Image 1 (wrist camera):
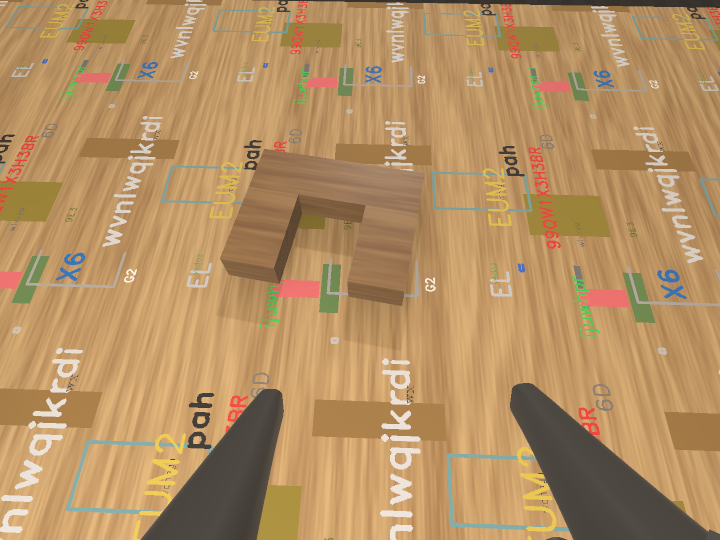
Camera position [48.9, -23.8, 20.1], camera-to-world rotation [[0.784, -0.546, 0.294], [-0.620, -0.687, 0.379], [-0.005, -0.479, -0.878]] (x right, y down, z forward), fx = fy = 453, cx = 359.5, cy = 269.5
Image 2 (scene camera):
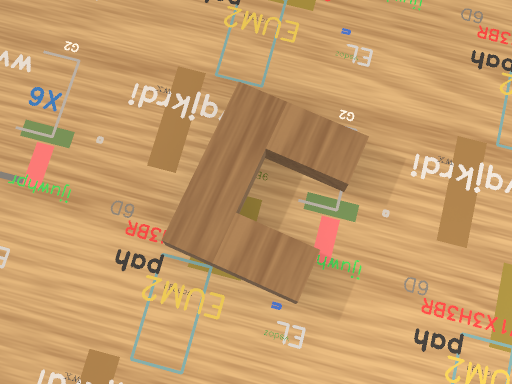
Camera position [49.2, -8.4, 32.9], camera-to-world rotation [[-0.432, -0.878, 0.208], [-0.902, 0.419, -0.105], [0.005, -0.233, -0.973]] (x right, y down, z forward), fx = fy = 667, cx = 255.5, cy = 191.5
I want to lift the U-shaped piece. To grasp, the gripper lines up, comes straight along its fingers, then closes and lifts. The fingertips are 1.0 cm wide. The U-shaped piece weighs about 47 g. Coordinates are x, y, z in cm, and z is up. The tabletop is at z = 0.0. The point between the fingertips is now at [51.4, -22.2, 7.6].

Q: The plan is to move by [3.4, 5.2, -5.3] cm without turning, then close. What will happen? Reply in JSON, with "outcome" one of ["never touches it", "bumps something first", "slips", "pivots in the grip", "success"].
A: {"outcome": "never touches it"}
